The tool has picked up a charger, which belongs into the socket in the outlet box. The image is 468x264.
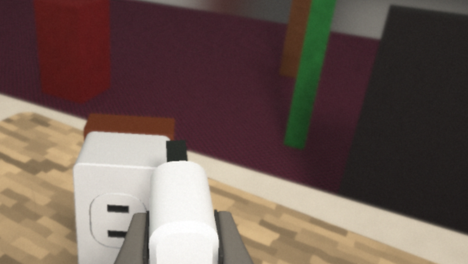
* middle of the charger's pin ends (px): (176, 157)
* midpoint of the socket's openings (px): (118, 221)
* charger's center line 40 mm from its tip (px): (183, 249)
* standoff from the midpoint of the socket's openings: 10.6 mm
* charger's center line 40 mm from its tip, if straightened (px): (172, 245)
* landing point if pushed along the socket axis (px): (176, 141)
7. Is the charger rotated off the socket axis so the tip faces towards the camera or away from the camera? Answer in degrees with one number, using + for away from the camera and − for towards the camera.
-1
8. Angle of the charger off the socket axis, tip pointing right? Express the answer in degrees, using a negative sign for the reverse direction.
-4
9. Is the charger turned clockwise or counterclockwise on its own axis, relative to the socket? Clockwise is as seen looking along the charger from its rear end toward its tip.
counterclockwise
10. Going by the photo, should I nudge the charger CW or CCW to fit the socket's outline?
Nudge it 5° CW.
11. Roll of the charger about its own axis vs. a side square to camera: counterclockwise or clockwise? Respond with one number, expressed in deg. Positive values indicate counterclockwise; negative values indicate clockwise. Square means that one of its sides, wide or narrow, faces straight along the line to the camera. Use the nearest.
-2
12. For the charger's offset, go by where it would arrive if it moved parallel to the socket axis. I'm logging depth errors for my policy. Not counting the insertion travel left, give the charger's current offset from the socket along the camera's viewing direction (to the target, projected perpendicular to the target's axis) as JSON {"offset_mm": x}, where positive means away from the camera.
{"offset_mm": -39.5}
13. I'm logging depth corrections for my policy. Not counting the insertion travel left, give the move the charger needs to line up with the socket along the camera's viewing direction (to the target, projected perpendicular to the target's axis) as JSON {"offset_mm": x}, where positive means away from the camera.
{"offset_mm": 39.5}
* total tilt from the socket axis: 4 degrees
